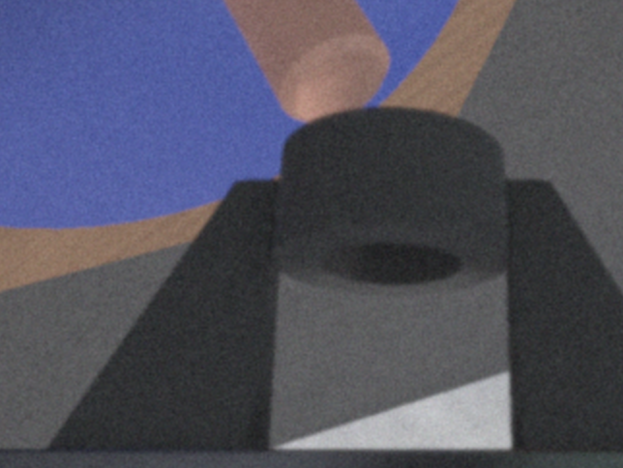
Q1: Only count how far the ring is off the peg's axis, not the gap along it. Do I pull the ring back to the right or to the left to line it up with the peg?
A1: left
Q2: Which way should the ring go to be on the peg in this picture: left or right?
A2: left
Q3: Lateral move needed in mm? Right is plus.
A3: -1.5 mm
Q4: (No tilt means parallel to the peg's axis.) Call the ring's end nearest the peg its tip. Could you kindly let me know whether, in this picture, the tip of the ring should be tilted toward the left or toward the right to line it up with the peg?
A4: The tip should be tilted toward the left.
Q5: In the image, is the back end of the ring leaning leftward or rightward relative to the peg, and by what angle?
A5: Leftward, 29°
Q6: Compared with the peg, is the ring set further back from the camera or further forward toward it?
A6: Further back
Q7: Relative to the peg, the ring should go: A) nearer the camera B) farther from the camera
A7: A
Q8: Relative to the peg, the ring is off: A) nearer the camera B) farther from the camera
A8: B
